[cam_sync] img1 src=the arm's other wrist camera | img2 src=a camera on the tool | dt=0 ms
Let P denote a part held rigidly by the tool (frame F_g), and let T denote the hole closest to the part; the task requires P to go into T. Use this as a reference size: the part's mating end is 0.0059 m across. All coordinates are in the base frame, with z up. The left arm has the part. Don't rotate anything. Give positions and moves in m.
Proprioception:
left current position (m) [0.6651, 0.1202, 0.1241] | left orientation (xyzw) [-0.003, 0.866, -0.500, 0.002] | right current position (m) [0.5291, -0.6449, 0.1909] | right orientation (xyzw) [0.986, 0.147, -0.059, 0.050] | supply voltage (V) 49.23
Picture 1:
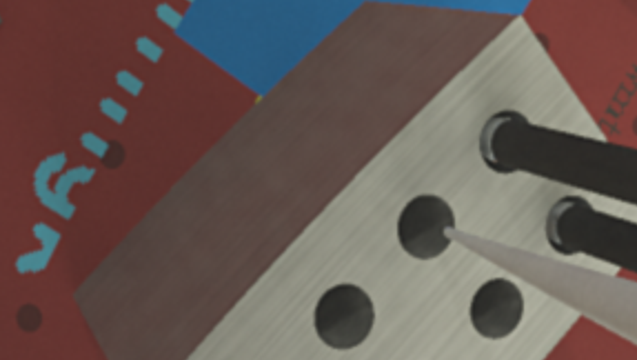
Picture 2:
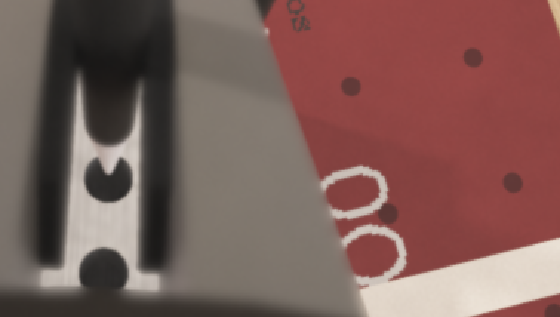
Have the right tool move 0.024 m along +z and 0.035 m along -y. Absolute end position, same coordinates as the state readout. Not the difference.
[0.5291, -0.6799, 0.2149]
